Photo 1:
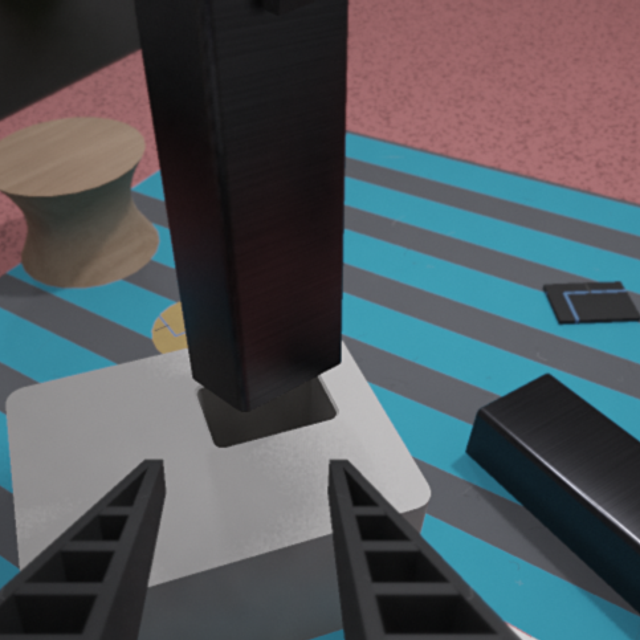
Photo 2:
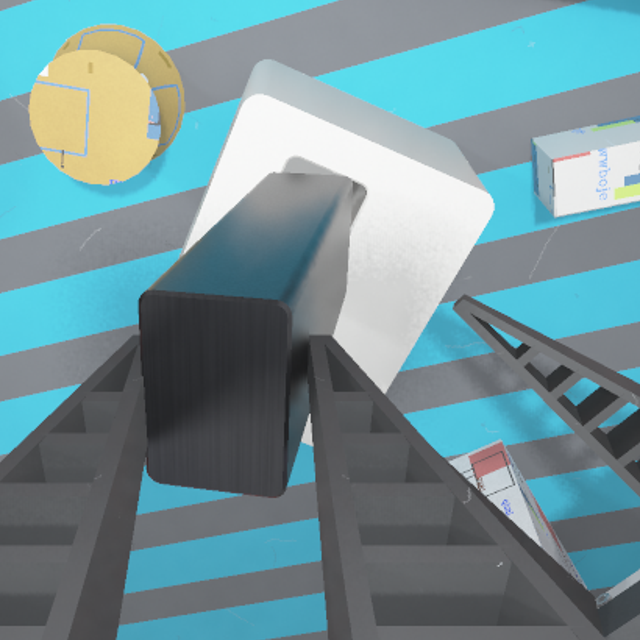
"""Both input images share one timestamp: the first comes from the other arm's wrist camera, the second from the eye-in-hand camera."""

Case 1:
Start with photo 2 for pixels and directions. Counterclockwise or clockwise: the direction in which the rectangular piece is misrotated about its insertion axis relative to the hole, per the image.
counterclockwise
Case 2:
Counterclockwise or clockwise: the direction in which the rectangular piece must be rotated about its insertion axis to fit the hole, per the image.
clockwise
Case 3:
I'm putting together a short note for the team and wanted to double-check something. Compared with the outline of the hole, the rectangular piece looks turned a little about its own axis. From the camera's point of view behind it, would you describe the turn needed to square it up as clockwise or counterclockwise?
Clockwise
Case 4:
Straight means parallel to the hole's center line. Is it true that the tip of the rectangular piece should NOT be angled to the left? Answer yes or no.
no
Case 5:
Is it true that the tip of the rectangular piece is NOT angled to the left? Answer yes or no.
yes
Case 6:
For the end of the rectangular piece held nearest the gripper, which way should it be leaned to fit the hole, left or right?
right
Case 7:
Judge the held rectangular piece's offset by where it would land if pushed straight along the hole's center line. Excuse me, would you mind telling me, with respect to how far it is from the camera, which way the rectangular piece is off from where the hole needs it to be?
Too near the camera
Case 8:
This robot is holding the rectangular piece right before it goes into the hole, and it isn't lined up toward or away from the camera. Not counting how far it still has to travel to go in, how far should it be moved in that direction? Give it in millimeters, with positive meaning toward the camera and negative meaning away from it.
-1.1 mm
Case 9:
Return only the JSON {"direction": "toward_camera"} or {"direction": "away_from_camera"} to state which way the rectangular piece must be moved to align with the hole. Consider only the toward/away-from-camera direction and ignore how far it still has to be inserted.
{"direction": "away_from_camera"}
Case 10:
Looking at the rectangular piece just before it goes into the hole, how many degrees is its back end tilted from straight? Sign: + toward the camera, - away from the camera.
+7°
